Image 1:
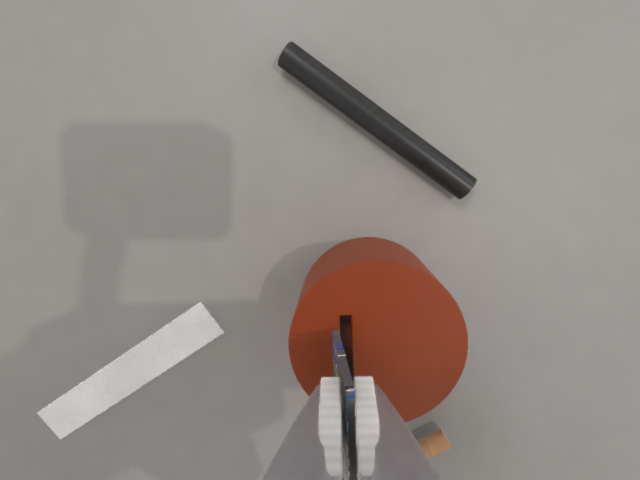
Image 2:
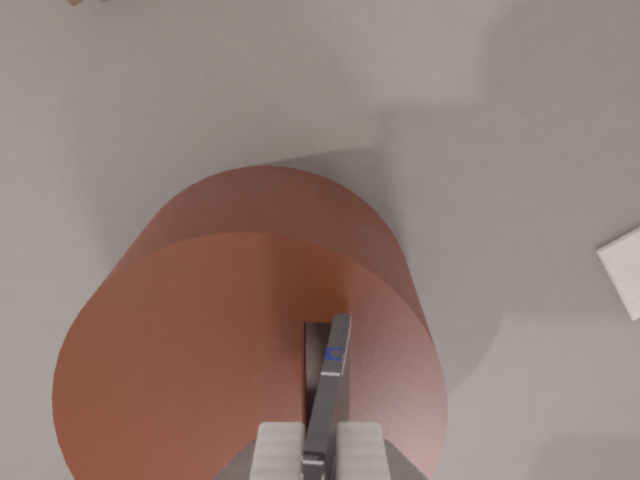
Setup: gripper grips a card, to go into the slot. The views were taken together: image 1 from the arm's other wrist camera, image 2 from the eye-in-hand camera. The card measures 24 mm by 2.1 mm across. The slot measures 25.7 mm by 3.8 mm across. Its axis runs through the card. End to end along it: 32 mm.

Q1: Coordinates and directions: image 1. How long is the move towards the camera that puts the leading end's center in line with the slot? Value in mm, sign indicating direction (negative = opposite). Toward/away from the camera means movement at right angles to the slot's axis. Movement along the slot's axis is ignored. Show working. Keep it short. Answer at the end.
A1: Image 1: leading end at (336, 365), slot at (346, 354)
Image 2: leading end at (342, 392), slot at (317, 406)
Let g be the gap along the axis, d the offset away from image 1's camera, and s the offset to the right in image 1
s ≈ -3.3 mm
In image 1 it looks 3.3 mm out along the axis: 0.47 g + 0.88 d + 0.03 s = 3.3
In image 2 it looks -1.9 mm out along the axis: 0.53 g - 0.85 d - 0.02 s = -1.9
Solving: g = 1.3 mm, d = 3.1 mm
So: 3.1
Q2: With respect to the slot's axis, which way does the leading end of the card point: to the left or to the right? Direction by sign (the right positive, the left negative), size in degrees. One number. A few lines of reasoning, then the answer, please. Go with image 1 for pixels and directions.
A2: Leading end at (336, 365)
30 mm back along its center line: (350, 431)
If it were straight, that would be at (335, 432)
The difference has a component of 14.9 px to the right
At about 4.26 px/mm, that's 14.9 / 4.26 = 3.5 mm
Its tail end leans asin(3.5 / 30) = 7° that way, so its leading end points to the left
So: -7
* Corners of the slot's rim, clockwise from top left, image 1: (339, 316), (351, 315), (354, 390), (342, 390)
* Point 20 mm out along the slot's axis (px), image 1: (348, 391)
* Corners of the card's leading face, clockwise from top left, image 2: (335, 312), (350, 313), (348, 465), (333, 464)
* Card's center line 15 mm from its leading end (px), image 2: (330, 458)
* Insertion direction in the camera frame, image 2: [0.00, -0.32, 0.95]
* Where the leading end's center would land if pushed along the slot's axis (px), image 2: (341, 387)
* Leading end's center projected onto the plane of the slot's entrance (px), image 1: (336, 363)
